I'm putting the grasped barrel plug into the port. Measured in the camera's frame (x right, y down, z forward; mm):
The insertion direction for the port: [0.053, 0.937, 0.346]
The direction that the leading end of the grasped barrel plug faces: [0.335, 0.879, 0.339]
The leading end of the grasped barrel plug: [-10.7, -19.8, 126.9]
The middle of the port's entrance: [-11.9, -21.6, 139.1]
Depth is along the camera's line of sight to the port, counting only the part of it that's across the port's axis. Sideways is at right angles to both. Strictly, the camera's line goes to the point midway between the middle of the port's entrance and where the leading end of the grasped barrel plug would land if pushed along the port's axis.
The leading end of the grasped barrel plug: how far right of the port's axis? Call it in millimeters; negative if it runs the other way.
0.2
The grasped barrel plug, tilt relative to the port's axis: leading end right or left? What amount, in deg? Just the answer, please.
right, 16.5°
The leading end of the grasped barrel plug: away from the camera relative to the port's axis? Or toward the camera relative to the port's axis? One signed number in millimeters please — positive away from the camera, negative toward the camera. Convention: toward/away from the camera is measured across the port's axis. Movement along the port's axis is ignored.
-12.1
